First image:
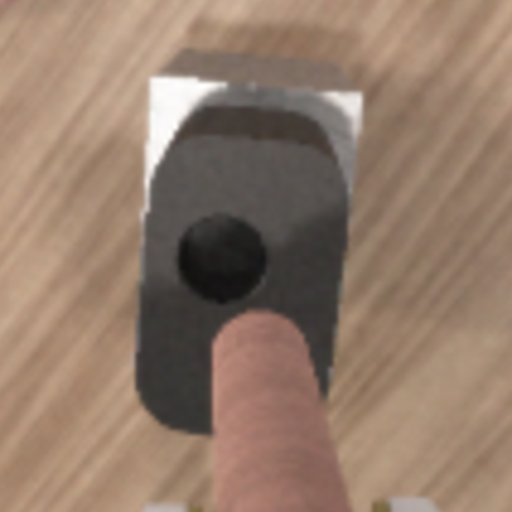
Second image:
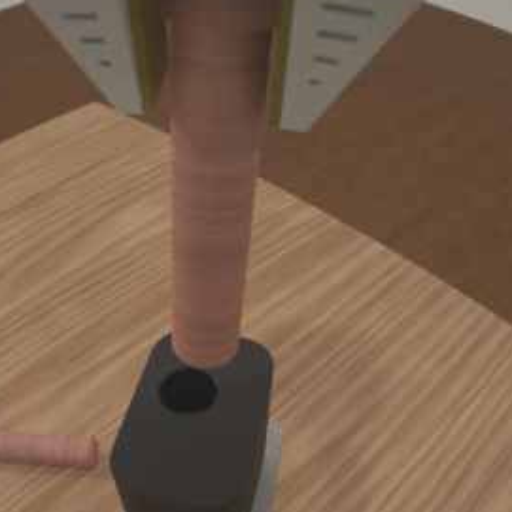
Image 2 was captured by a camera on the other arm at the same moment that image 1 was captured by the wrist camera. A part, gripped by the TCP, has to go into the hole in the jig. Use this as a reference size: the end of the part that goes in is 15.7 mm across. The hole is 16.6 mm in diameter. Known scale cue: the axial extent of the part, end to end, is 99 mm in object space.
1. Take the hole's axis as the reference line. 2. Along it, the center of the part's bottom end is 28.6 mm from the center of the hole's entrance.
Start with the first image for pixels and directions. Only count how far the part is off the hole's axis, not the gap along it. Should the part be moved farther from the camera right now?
No
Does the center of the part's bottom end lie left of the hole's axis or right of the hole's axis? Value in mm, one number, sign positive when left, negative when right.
-7.7
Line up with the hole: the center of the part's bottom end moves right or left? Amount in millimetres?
Left, 7.7 mm
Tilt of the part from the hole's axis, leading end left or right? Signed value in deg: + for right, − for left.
-3.3
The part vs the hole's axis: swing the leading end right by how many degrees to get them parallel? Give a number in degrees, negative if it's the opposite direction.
3.3
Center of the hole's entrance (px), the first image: (222, 261)
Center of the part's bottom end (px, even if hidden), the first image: (259, 354)
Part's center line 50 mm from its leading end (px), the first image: (279, 486)
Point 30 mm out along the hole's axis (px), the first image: (215, 308)
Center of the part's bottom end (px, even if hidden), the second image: (205, 346)
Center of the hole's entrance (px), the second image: (188, 389)
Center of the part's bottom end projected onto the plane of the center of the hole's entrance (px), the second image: (207, 415)
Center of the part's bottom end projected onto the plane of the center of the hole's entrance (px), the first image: (260, 304)
